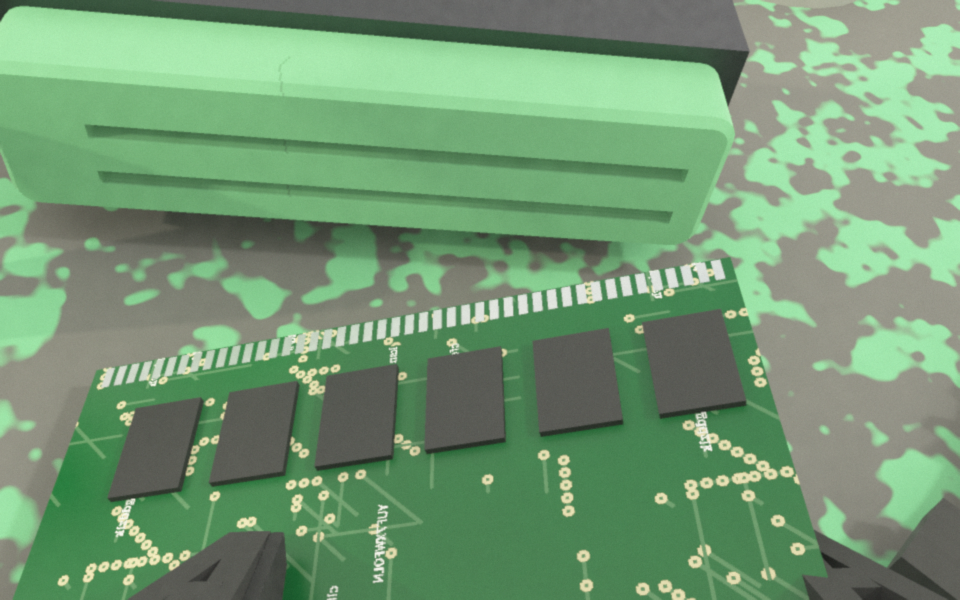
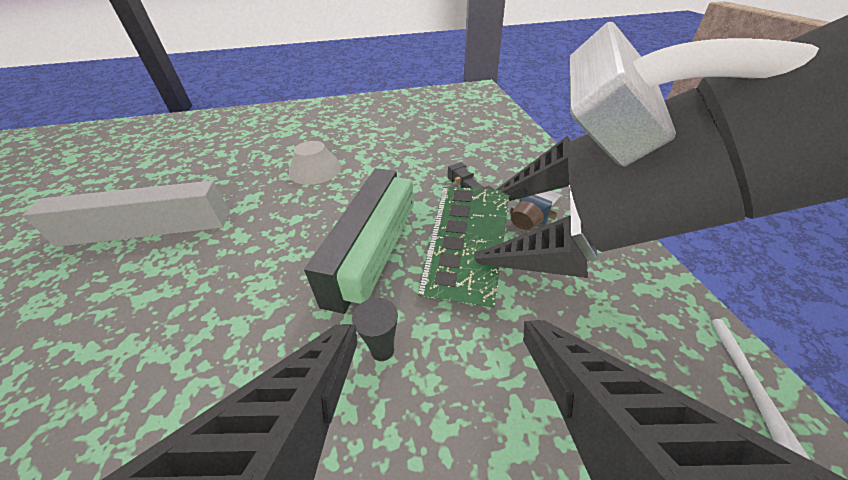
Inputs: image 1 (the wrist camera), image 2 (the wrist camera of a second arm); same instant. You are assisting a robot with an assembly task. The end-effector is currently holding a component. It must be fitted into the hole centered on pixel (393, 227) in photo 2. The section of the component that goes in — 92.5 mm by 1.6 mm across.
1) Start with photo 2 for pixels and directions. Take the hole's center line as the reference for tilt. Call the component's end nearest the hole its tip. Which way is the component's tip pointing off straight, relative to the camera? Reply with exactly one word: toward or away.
away

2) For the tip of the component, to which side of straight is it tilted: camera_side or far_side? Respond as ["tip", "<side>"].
["tip", "far_side"]

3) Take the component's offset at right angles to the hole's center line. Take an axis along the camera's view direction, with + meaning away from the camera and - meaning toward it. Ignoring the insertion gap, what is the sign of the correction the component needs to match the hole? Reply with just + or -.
-

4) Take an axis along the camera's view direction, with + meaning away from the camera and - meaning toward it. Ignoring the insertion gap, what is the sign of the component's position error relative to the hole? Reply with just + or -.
+

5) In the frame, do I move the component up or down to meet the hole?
up

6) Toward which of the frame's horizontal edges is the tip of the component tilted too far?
Toward the bottom edge

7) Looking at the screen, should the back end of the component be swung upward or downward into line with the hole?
downward
